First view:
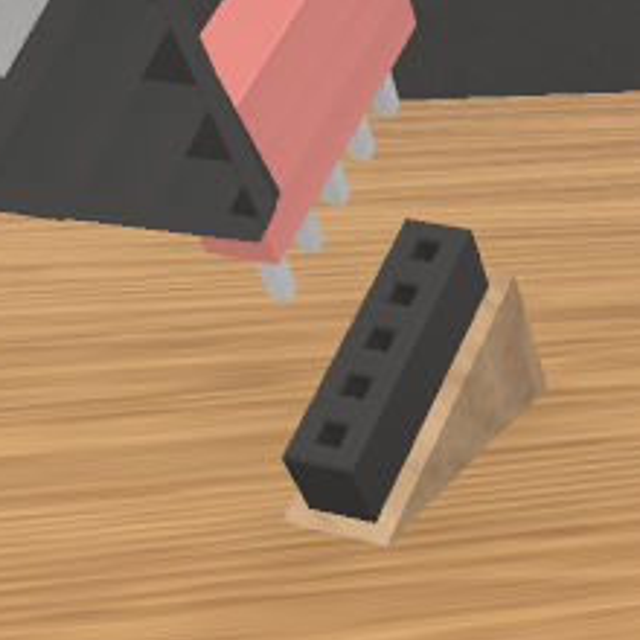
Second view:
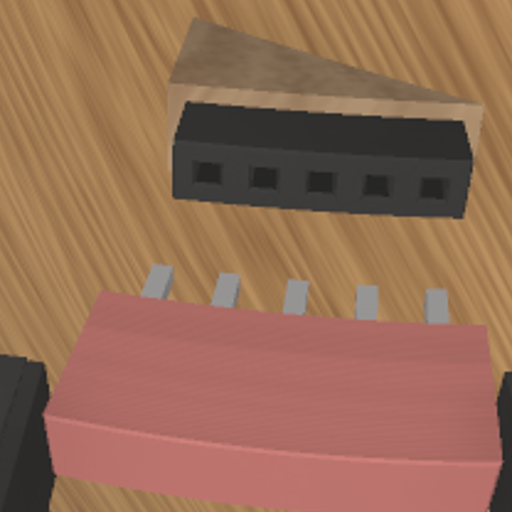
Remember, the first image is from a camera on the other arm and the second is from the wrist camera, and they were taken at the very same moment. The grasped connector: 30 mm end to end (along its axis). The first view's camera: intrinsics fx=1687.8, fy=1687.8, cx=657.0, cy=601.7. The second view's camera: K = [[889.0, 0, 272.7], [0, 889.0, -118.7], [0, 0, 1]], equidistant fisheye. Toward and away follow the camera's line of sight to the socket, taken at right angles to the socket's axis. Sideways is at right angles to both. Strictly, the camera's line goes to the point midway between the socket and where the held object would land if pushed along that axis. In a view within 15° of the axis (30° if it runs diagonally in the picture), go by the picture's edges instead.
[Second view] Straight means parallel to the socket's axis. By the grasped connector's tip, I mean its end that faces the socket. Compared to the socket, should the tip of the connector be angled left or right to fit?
Left.

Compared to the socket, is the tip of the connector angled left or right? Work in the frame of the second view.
Right.

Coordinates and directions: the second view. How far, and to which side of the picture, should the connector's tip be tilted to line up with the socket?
3° to the left

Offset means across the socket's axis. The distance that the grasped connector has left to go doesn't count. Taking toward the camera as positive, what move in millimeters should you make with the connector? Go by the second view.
-0.6 mm

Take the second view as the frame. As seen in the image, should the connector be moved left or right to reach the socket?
Right
